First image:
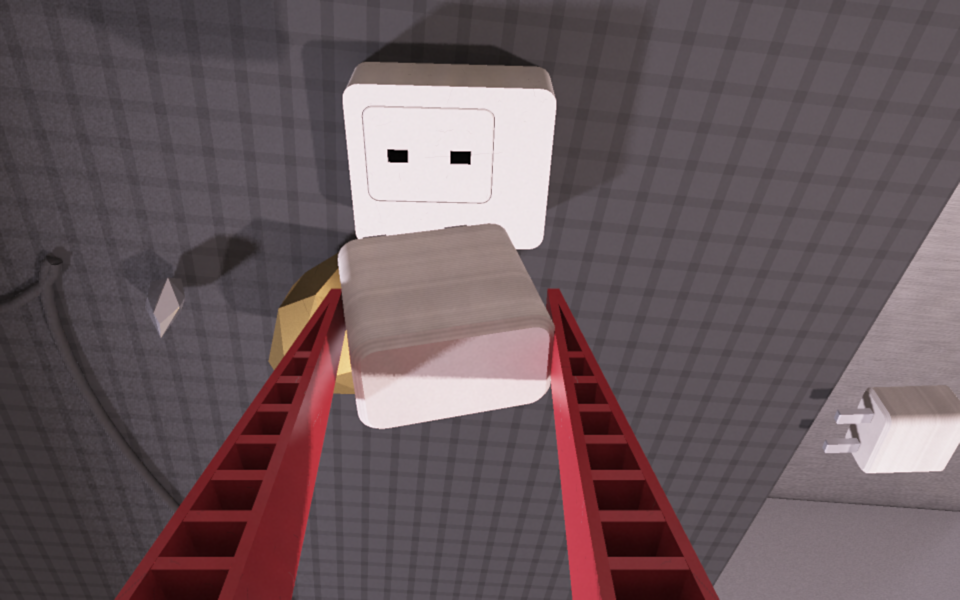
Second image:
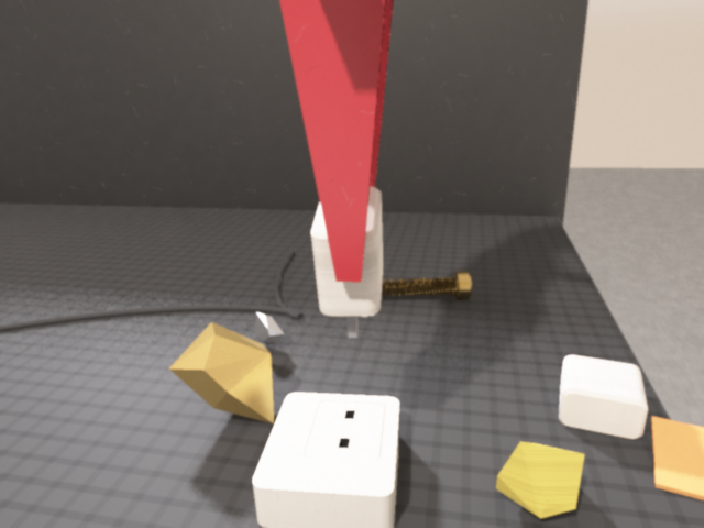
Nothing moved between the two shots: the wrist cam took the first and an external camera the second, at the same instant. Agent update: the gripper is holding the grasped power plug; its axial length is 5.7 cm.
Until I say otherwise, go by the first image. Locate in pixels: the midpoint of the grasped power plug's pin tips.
[415, 236]
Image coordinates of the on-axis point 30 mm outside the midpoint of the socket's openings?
[423, 198]
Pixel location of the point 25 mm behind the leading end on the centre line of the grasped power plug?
[431, 289]
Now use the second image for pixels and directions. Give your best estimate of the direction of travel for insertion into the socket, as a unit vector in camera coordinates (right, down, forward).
[0.03, 0.93, 0.35]
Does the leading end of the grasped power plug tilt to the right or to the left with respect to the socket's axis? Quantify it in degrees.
2° right
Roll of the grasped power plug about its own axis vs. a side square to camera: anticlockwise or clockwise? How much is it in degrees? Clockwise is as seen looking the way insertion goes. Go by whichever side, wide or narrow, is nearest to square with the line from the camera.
7° clockwise
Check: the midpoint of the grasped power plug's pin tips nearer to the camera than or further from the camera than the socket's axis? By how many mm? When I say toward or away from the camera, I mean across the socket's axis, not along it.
1 mm nearer
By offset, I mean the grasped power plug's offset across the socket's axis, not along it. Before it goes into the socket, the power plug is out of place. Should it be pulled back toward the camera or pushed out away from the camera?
Pushed out
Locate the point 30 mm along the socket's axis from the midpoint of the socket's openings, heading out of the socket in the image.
[344, 377]
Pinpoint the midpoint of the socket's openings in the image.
[347, 428]
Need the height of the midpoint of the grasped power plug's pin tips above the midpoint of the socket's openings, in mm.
62
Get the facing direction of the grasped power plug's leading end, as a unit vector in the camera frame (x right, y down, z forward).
[0.06, 0.83, 0.56]
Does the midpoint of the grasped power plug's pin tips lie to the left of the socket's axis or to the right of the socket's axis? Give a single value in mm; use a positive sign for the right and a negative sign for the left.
6
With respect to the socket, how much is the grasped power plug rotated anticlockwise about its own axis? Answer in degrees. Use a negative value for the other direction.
2
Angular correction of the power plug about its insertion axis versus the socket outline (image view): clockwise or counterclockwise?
clockwise
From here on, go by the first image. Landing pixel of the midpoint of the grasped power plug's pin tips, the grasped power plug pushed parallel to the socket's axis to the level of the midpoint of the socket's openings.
[429, 140]
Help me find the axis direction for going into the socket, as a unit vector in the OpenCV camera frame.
[0.00, -0.61, 0.80]
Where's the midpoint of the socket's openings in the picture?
[429, 156]
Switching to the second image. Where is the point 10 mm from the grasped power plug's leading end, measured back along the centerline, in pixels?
[354, 300]
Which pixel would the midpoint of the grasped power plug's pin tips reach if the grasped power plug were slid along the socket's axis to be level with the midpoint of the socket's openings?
[359, 429]
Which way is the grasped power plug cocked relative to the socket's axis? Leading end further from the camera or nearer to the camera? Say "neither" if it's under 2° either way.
further
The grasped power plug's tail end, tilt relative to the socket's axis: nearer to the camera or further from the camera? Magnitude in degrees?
13° nearer
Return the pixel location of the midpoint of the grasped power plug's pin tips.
[355, 317]
